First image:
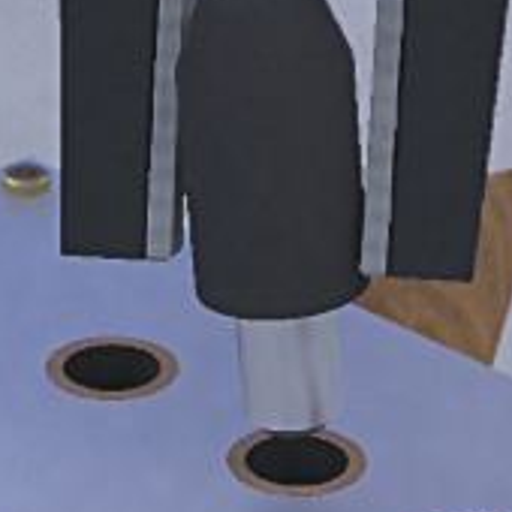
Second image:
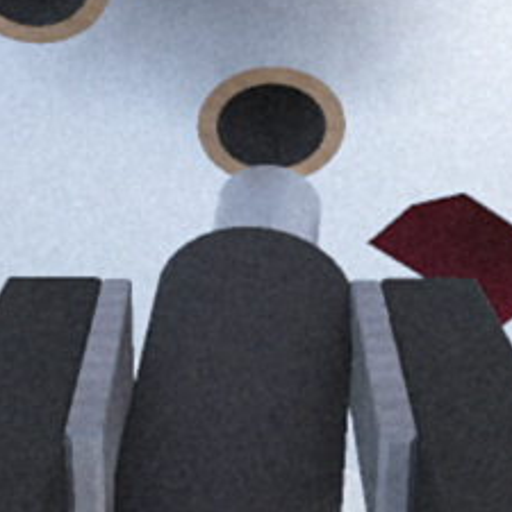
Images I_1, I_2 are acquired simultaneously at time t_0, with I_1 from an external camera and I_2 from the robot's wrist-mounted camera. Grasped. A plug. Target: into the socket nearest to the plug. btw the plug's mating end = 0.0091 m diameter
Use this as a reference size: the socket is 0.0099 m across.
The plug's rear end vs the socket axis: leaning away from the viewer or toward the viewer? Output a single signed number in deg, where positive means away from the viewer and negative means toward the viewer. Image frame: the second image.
-3
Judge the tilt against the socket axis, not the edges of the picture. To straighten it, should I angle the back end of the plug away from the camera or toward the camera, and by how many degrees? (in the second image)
Away from the camera, 3 degrees
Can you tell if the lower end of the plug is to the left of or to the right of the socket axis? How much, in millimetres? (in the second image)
0.2 mm left
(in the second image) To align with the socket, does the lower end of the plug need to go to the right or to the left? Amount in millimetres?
0.2 mm right
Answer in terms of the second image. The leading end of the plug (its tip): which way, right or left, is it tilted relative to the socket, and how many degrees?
Right, 6°
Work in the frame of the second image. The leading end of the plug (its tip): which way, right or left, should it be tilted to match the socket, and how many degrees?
Left, 6°
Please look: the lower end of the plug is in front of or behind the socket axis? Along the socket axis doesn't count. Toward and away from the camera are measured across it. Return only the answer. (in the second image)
behind
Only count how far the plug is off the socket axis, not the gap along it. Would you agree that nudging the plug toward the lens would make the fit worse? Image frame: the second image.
No
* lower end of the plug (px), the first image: [293, 422]
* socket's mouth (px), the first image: [296, 460]
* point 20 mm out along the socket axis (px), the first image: [302, 271]
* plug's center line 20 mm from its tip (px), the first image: [277, 223]
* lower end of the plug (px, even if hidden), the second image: [270, 198]
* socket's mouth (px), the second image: [271, 127]
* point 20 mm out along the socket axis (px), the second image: [274, 282]
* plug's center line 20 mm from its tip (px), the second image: [247, 355]
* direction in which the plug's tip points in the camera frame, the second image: [0.12, -0.63, 0.77]
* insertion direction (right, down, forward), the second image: [0.02, -0.67, 0.74]
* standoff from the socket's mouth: 6.0 mm
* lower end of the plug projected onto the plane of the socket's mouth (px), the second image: [269, 155]
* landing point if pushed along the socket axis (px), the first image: [292, 478]
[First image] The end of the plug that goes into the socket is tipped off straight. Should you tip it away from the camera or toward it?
away
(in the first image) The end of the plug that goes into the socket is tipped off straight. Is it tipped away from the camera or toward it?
toward
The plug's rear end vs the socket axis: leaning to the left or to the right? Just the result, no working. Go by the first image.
left
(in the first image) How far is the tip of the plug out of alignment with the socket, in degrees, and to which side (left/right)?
6 degrees, right
